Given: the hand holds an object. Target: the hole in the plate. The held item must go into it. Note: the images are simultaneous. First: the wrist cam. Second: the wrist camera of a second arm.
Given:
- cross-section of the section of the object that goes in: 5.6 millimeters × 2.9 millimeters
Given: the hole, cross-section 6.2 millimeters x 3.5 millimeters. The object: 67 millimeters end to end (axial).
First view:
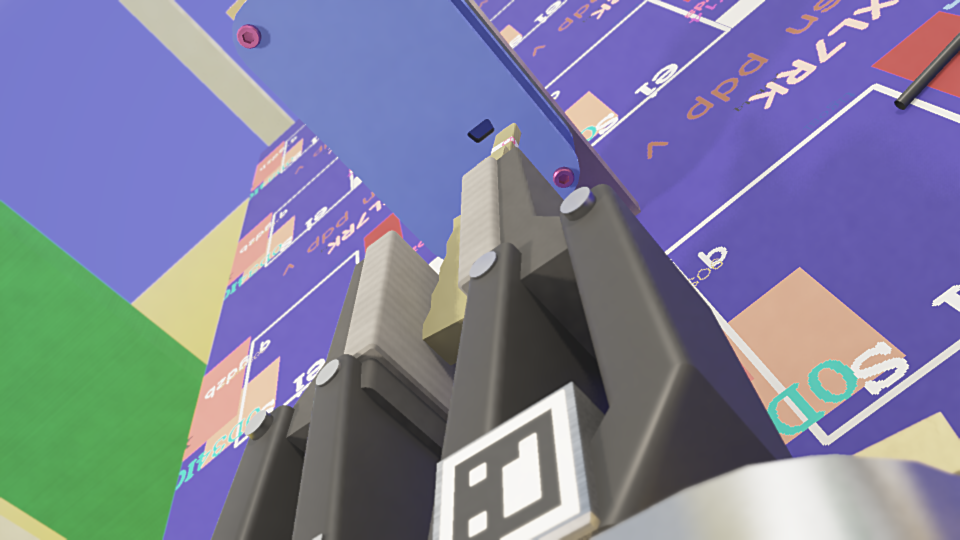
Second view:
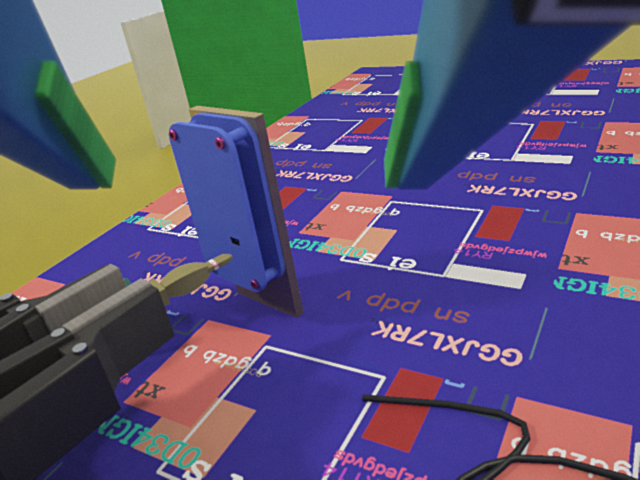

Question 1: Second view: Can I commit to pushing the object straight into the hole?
Not yet. Tilt the object's back end 6° down in the image and 10° closer to the camera, pivoting on its tip. Move the object 4.6 mm up in the image and 6.7 mm farther from the camera. Then push it straight in.
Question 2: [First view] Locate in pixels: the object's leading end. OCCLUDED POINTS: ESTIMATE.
(510, 128)
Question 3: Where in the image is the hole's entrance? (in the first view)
(481, 131)
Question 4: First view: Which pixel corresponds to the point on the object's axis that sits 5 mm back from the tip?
(508, 140)
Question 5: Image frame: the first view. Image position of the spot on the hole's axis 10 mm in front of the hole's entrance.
(481, 149)
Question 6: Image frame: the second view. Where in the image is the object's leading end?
(231, 256)
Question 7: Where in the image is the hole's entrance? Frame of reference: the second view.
(235, 241)
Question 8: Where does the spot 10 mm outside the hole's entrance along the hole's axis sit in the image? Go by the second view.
(219, 251)
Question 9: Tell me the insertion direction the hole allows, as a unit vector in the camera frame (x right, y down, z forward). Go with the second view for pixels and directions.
[0.65, -0.45, 0.61]
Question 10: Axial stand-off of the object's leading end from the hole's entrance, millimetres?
9.9 mm
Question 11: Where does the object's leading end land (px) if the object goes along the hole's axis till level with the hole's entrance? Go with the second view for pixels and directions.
(247, 245)
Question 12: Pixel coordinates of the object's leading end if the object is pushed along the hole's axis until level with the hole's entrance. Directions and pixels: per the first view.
(509, 111)
